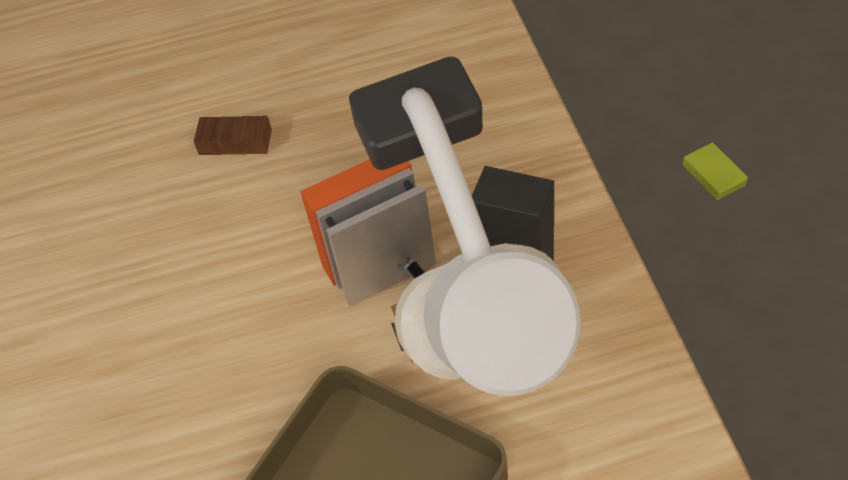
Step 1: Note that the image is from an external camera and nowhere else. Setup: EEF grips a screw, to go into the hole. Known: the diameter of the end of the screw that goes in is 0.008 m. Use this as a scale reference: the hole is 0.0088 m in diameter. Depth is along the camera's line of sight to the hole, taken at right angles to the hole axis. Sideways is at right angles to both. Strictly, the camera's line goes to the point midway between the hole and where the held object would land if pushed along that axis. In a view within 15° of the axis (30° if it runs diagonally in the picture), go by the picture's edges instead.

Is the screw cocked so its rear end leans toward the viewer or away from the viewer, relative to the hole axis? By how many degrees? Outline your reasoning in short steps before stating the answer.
Tip at [411, 265]
10 mm back along its center line: [420, 276]
If it were straight, that would be at [418, 275]
The difference has a component of 2.3 px away from the viewer
At about 0.85 px/mm, that's 2.3 / 0.85 = 2.7 mm
Its rear end leans asin(2.7 / 10) = 16° that way, so its tip points toward the viewer
Answer: Away, 16 deg
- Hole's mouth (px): [405, 263]
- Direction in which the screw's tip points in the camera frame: [-0.61, -0.73, 0.32]
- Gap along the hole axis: 3.2 mm
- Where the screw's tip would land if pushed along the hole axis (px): [409, 261]
